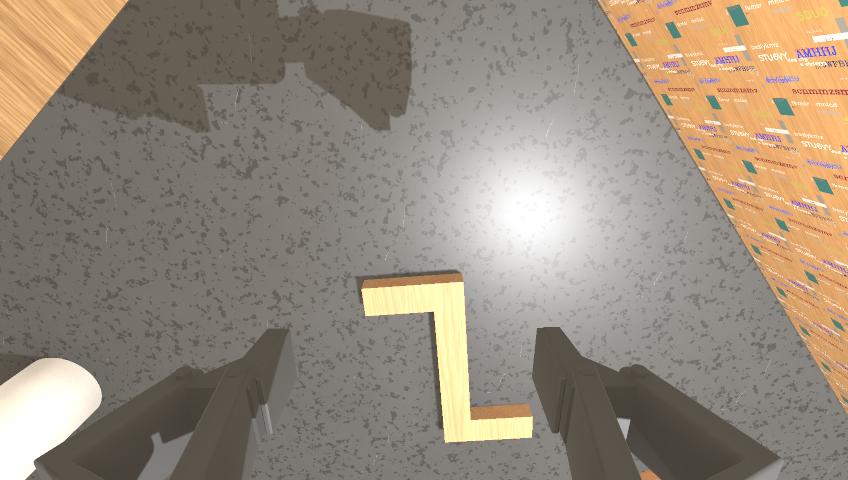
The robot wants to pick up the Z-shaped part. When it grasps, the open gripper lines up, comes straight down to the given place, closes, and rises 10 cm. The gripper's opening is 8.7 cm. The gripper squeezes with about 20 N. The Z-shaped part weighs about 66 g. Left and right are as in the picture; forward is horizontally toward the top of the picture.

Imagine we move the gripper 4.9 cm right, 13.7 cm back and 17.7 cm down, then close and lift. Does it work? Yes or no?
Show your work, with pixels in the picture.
Open fingertips: [427, 358] and [525, 357]
Their height above the table: 0.2 cm
Way in: clear.
The fingers overlap it by 1.3 cm from their tips.
Width at the pads: 2.4 cm
Once gripped, the pads press on it head-on.
Weight: about 66 g
Center of mass: [452, 363], 0.1 cm horizontally from the middle of where it's gripped
The pads can hold that.
Answer: Yes

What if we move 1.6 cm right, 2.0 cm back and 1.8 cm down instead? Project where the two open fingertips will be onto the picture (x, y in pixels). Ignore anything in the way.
[351, 367] and [558, 366]

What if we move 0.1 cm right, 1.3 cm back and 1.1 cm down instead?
[309, 365] and [527, 364]
